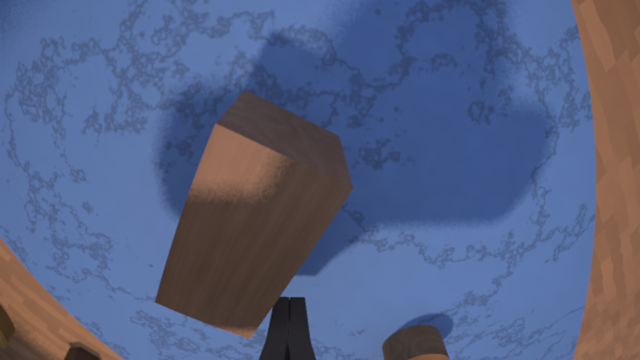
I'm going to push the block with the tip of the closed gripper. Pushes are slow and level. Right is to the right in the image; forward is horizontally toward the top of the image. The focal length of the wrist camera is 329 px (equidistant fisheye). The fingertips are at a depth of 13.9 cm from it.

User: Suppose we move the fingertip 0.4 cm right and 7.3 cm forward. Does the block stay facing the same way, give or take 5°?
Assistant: No
